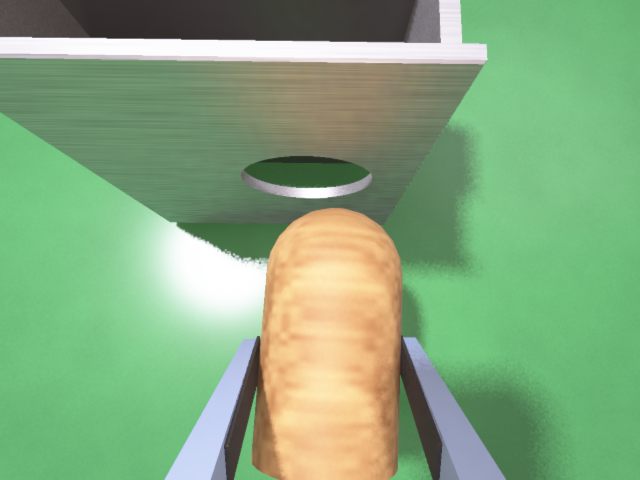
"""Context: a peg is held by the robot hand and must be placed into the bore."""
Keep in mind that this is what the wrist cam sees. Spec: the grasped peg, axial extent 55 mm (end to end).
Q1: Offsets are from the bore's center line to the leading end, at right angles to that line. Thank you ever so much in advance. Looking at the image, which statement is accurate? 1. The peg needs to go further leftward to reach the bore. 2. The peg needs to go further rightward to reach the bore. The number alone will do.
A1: 1
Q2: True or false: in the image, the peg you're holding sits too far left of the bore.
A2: False
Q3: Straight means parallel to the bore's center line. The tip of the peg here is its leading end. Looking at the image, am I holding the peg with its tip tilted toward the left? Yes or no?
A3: No
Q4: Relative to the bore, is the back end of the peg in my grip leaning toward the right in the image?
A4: No
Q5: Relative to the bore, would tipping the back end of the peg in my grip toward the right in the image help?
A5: Yes
